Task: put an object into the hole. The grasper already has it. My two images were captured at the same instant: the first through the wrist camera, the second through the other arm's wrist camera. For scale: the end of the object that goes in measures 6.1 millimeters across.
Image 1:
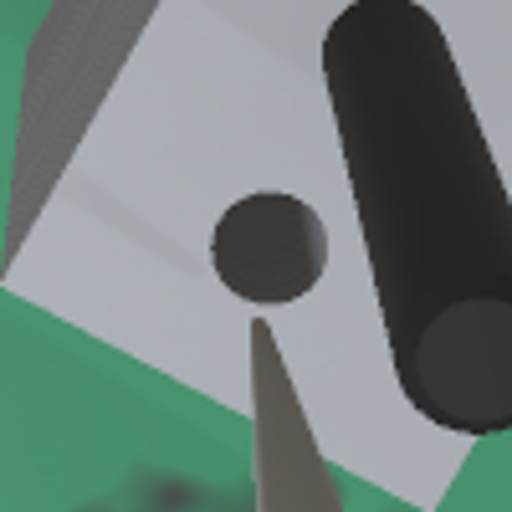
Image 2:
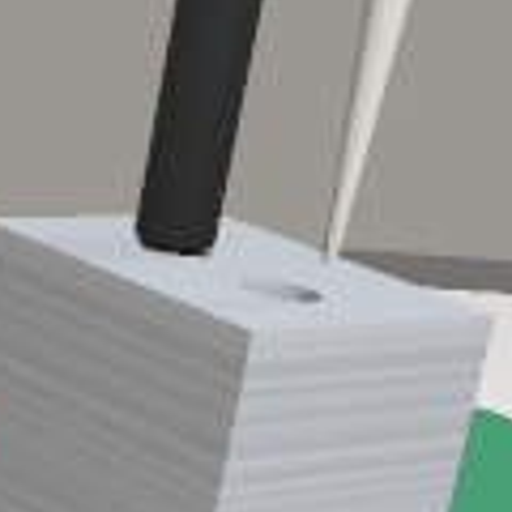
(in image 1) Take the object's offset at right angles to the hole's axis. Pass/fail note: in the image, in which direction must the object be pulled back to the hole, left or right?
Right
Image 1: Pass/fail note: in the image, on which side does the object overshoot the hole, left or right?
Left
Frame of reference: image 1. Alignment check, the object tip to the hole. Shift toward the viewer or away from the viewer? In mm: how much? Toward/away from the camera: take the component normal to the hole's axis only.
Toward, 3.9 mm
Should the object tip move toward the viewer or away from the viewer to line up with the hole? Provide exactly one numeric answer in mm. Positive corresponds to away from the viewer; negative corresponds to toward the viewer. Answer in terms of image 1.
-3.9
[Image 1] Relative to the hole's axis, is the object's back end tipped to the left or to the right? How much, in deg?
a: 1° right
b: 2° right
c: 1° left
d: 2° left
b
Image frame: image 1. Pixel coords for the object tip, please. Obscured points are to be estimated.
(259, 326)
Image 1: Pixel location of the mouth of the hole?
(269, 248)
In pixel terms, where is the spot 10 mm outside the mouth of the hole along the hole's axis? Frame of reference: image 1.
(277, 298)
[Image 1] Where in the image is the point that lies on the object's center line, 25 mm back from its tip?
(290, 472)
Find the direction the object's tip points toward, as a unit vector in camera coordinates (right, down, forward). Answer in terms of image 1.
[-0.02, -0.15, 0.99]
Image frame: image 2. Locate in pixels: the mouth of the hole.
(280, 290)
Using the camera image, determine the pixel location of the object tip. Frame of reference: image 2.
(328, 263)
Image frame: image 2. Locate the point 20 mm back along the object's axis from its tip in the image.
(377, 41)
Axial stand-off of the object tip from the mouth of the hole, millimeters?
3.6 mm
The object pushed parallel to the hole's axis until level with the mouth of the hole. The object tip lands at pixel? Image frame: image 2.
(320, 301)
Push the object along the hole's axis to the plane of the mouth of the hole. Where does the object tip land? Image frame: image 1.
(256, 308)
